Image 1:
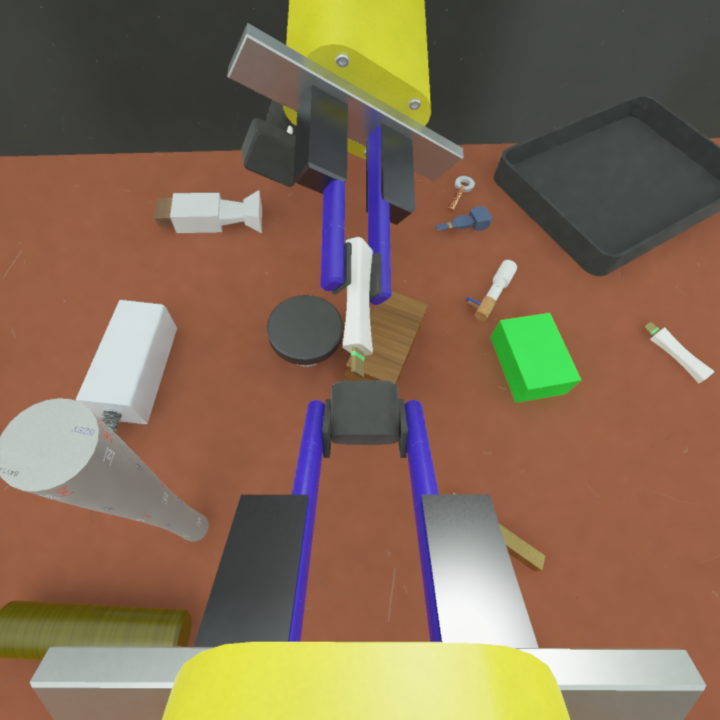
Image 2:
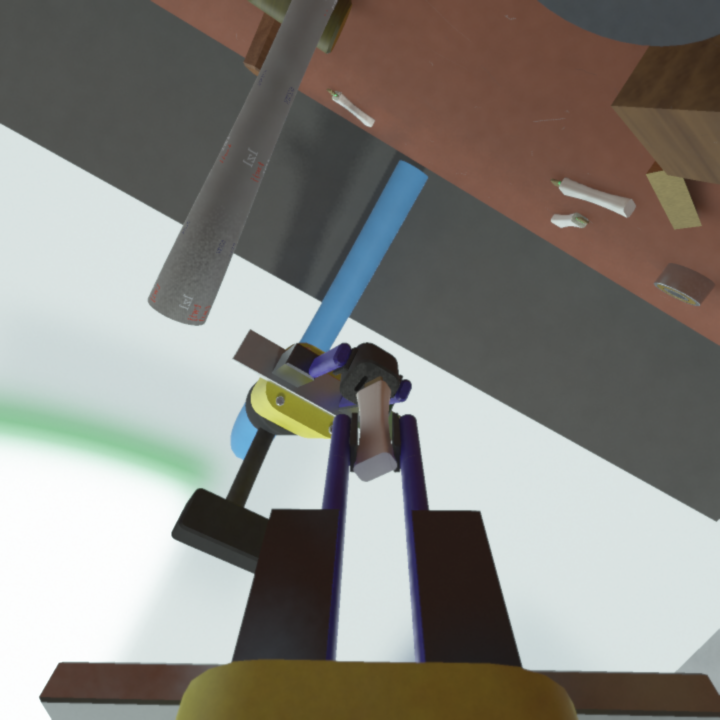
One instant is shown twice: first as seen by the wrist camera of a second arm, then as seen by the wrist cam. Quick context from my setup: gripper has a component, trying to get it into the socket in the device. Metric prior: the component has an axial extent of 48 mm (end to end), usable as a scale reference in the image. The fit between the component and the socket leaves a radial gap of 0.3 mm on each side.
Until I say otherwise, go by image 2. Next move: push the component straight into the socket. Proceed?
No. Roll the component 25° counterclockwise, as seen from its rear end. Move the component 4.8 mm left and 5.0 mm to the far side. Then slide it straight in.

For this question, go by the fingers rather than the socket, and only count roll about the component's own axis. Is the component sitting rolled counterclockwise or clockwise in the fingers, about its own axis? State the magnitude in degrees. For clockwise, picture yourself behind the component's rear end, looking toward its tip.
counterclockwise, 30°

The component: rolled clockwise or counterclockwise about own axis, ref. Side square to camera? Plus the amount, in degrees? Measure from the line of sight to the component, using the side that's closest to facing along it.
counterclockwise, 29°

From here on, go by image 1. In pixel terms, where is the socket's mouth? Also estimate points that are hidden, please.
[353, 388]

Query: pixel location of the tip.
[357, 374]

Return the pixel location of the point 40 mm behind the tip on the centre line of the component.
[358, 267]

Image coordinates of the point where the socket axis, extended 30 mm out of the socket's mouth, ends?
[353, 300]

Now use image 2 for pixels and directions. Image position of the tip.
[373, 381]

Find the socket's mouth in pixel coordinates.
[360, 383]

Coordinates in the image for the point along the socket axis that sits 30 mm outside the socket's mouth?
[358, 429]

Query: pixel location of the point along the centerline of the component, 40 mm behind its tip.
[374, 448]

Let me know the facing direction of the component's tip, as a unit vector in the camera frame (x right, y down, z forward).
[0.02, -0.46, 0.89]

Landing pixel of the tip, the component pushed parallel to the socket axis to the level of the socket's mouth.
[373, 373]

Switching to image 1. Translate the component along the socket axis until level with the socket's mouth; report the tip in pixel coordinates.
[357, 393]
